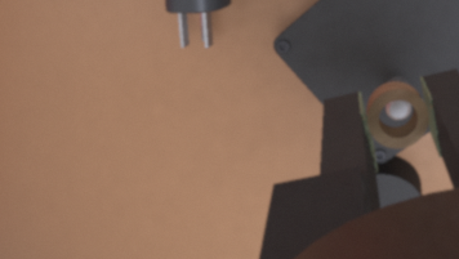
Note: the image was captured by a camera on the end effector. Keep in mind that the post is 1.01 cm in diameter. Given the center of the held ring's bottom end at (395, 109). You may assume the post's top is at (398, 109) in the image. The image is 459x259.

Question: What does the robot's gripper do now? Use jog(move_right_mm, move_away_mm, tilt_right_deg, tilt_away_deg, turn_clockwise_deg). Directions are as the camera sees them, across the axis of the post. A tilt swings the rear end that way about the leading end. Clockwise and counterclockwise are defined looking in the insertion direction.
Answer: jog(1.2, 4.7, -4, 8, 0)
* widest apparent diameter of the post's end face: 18 px
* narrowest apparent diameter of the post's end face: 17 px
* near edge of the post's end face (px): (398, 101)
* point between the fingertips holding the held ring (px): (396, 112)
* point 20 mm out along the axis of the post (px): (399, 131)
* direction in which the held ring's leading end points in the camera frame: [0.06, -0.23, 0.97]
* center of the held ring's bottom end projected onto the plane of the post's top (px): (395, 98)
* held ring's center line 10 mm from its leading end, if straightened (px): (395, 120)
